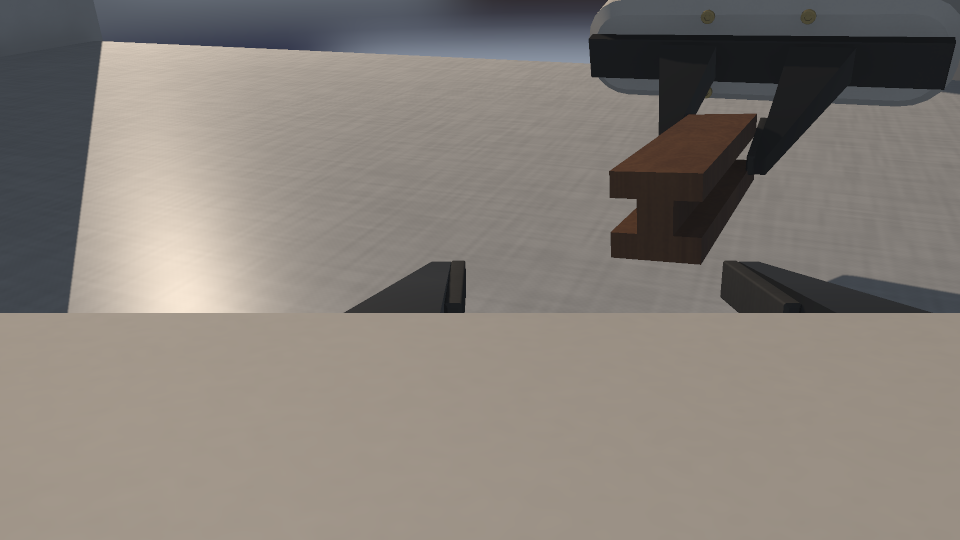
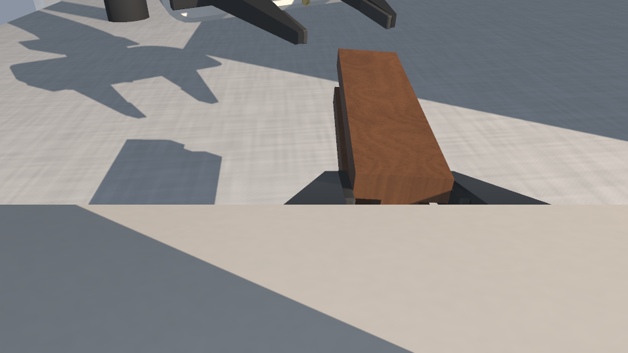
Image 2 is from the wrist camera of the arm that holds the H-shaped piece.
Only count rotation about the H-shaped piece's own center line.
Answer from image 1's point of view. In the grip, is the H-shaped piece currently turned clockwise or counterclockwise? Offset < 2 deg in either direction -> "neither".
Counterclockwise
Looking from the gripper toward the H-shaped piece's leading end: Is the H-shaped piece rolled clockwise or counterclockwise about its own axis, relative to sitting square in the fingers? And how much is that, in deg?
Clockwise, 4.0 deg
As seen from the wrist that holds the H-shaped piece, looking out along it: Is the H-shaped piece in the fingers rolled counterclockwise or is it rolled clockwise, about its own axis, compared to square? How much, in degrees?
Clockwise, 4.0 deg
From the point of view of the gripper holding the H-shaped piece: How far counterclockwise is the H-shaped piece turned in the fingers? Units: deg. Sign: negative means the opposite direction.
-4.0
